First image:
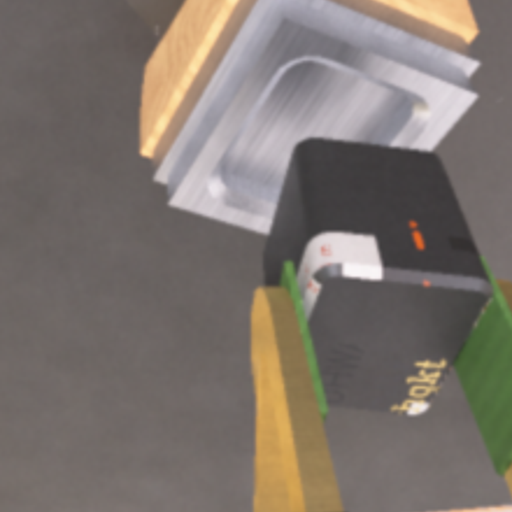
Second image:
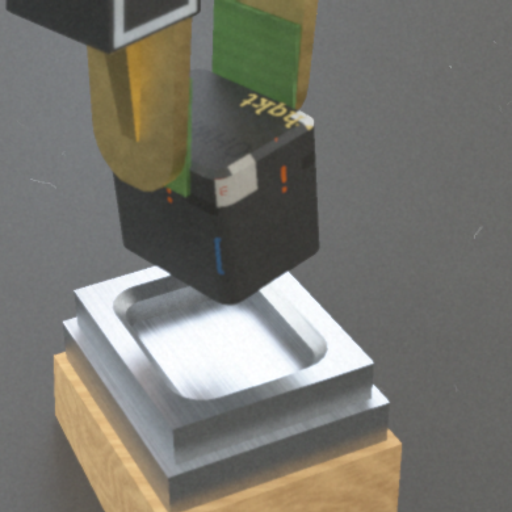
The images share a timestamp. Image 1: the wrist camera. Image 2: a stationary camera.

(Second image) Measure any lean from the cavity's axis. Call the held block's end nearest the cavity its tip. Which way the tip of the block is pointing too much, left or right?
It points too much to the right.
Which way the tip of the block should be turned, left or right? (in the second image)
It should be turned to the left.
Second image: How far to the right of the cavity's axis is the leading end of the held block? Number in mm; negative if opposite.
0.8
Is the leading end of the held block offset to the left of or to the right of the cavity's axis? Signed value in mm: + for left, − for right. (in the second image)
-0.8
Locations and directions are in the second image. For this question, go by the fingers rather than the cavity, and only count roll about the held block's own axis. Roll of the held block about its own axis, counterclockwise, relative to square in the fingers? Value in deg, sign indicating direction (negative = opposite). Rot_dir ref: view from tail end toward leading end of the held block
-5
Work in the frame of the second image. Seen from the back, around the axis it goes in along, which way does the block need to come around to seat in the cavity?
Clockwise
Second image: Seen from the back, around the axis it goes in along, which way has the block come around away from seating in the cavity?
Counterclockwise
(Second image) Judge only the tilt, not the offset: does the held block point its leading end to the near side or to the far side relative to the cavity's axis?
far side
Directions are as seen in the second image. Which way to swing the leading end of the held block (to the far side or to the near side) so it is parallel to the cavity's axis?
near side
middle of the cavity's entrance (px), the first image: [315, 152]
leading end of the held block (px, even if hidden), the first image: [346, 209]
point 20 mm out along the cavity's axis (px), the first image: [341, 245]
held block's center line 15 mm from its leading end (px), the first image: [364, 289]
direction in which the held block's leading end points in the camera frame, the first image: [0.03, -0.58, 0.81]
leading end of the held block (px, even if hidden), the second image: [220, 249]
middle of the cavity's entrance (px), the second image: [217, 325]
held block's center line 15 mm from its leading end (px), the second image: [212, 169]
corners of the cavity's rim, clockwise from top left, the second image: [116, 298], [241, 261], [324, 353], [190, 397]
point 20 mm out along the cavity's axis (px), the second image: [214, 222]
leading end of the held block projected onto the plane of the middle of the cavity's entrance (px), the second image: [221, 317]
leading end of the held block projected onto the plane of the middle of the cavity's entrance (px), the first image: [328, 149]
